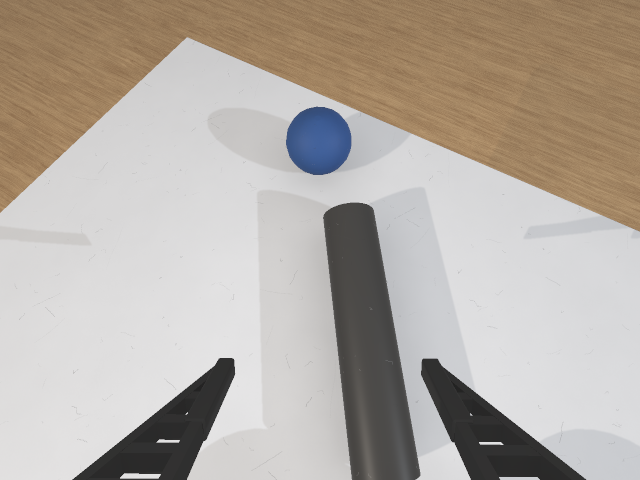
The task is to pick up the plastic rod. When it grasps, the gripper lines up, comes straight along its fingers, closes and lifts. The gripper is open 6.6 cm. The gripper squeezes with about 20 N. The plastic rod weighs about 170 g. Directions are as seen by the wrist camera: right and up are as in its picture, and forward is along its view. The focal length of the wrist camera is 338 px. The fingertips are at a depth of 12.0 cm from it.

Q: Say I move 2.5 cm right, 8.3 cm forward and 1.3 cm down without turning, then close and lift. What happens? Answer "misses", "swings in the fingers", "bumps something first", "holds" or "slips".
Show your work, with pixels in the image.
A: Open fingertips: (311, 335) and (421, 335)
Their height above the table: 3.5 cm
Way in: clear.
The fingers overlap it by 0.4 cm from their tips.
They meet a corner or a slope.
That's too steep for friction to hold.
Answer: slips

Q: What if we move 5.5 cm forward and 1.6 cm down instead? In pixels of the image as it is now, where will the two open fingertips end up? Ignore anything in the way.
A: (261, 358) and (389, 358)

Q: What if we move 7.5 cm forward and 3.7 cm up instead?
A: (267, 253) and (381, 252)

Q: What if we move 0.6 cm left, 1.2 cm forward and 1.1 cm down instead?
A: (227, 383) and (395, 383)

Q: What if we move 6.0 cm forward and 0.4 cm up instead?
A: (263, 317) and (387, 317)

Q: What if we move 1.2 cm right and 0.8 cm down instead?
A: (268, 388) and (454, 389)

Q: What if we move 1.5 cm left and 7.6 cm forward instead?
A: (242, 317) and (355, 317)

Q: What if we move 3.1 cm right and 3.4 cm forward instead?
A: (321, 338) and (466, 338)

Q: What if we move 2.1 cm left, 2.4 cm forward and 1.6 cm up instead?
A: (199, 308) and (354, 307)
